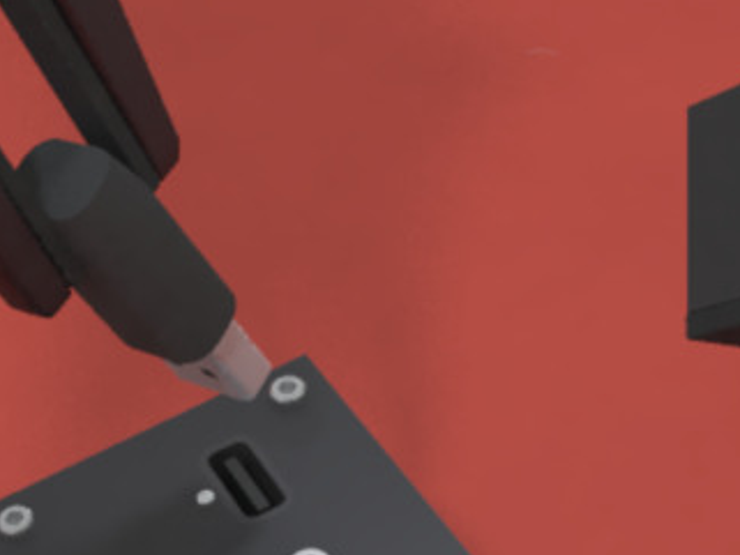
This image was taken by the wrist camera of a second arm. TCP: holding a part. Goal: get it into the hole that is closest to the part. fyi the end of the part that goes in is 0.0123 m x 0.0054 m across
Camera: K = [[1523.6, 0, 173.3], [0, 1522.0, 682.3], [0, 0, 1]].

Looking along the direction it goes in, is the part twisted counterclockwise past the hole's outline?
Yes.
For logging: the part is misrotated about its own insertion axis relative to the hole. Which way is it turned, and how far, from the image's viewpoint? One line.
counterclockwise 25 degrees
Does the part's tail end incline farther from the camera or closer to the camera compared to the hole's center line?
closer
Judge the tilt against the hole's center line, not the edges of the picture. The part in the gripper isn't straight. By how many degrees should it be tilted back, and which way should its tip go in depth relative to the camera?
6°, tip toward the camera
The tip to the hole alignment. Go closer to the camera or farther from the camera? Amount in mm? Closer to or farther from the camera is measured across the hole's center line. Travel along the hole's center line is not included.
0 mm
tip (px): [224, 371]
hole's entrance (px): [245, 479]
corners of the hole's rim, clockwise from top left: [203, 458], [243, 438], [289, 501], [248, 521]
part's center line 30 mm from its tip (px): [87, 213]
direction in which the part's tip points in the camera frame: [0.49, 0.37, 0.79]
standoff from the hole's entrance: 19 mm
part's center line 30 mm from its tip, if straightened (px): [179, 155]
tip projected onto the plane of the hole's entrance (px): [246, 479]
